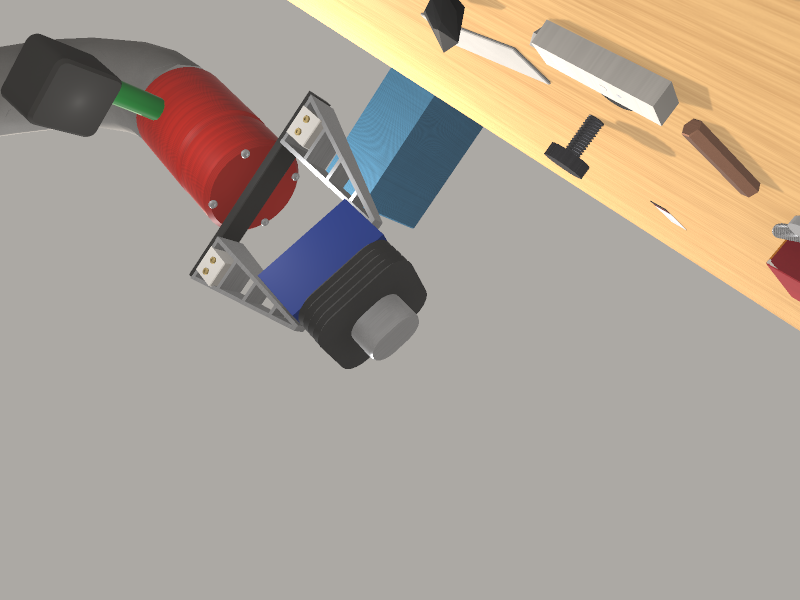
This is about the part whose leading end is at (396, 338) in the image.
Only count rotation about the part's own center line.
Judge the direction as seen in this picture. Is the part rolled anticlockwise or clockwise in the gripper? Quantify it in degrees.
clockwise, 22 degrees
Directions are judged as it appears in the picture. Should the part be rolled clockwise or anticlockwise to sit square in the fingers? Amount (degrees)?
anticlockwise, 22 degrees
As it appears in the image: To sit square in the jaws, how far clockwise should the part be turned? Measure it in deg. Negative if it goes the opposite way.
-22
